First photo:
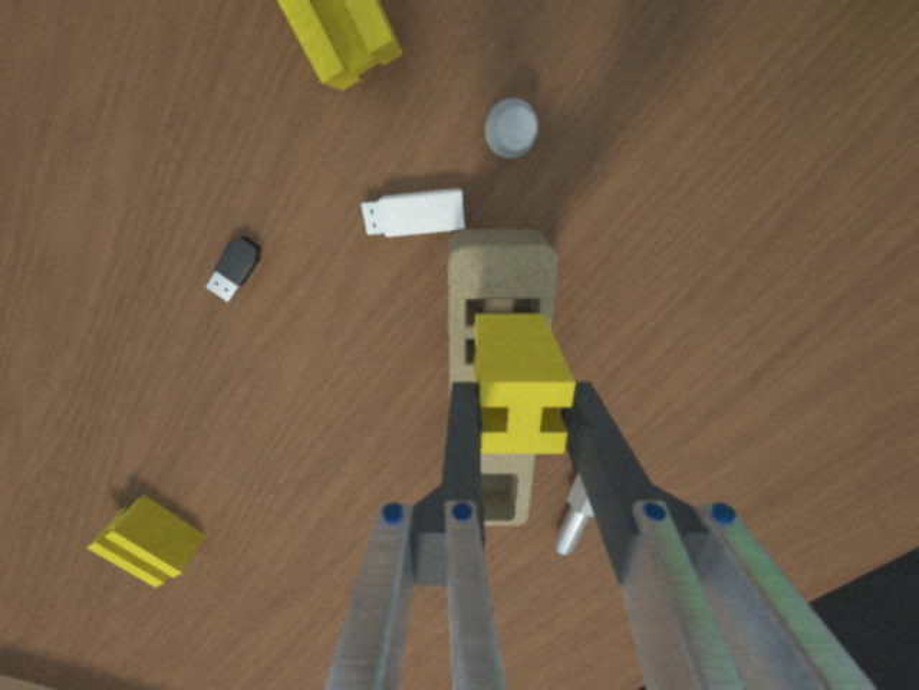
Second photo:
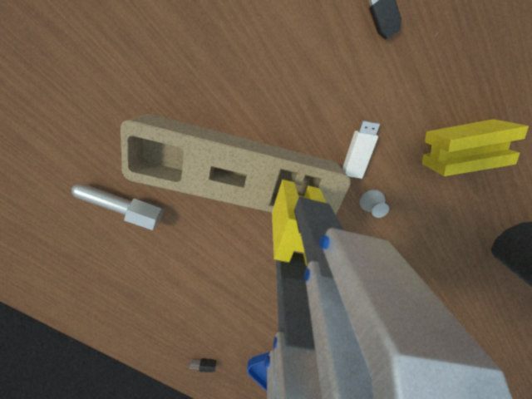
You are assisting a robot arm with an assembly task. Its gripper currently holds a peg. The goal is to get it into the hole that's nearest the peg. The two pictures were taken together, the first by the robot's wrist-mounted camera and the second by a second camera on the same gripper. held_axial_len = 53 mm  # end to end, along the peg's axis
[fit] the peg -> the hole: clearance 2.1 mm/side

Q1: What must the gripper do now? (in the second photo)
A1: It's lined up and straight, so push it straight in.
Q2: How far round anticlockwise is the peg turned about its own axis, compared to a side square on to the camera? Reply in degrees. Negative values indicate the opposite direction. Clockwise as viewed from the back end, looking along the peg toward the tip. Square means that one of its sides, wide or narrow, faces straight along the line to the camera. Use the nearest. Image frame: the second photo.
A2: -29.6
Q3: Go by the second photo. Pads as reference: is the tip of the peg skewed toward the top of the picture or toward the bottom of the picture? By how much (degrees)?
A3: Can't tell exactly from this view: probably between 15.0° up and 30.0° down. A closer look or another angle would help.
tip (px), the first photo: (507, 344)
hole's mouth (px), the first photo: (501, 332)
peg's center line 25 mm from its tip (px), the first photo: (514, 374)
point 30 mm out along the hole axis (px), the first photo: (508, 366)
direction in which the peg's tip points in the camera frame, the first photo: [0.00, -0.47, 0.88]
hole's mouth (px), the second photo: (294, 193)
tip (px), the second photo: (295, 200)
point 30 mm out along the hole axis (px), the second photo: (299, 212)
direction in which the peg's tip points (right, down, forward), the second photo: [0.00, -0.47, 0.88]
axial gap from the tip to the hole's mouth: 10.3 mm
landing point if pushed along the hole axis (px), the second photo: (293, 194)
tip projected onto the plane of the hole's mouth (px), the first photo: (505, 333)
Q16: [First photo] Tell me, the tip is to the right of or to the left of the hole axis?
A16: right
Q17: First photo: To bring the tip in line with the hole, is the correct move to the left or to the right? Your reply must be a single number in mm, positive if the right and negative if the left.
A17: -1.5
